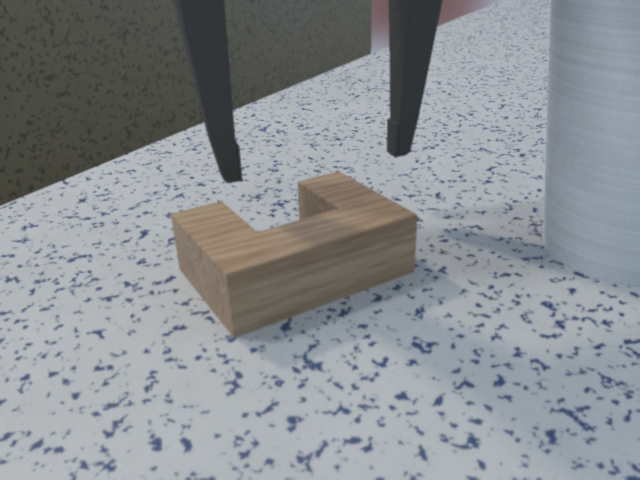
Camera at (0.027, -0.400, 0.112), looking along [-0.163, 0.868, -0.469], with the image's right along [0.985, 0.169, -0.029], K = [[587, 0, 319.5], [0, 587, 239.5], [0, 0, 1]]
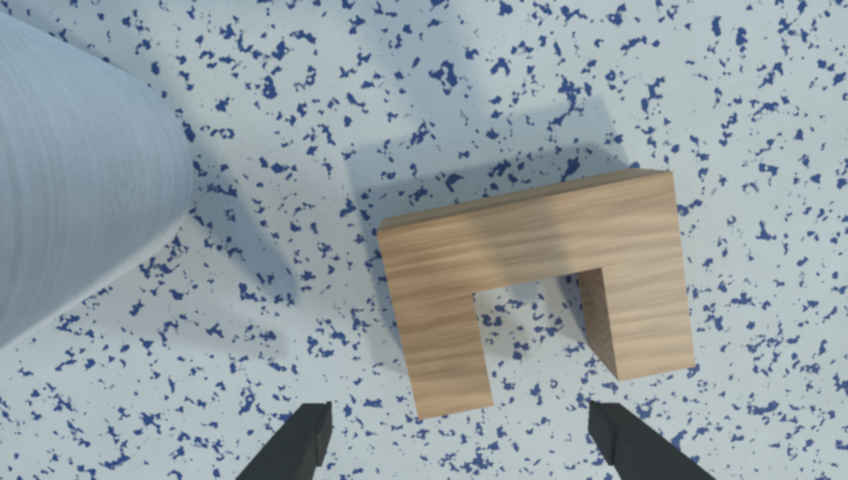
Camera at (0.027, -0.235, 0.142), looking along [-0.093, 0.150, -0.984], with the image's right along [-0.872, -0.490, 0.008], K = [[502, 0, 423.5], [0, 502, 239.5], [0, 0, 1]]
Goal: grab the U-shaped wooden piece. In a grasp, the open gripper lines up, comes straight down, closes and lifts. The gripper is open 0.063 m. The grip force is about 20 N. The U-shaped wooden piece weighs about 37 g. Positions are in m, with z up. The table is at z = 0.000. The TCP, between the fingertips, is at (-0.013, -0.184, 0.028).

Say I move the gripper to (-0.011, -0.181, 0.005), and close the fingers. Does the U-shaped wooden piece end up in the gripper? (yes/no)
yes

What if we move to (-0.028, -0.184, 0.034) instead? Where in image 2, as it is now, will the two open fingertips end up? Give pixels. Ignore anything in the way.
(381, 454) and (645, 453)

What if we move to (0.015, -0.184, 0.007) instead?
(256, 329) and (479, 329)

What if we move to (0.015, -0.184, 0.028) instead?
(229, 363) and (490, 363)

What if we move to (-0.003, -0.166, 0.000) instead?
(290, 396) and (497, 396)
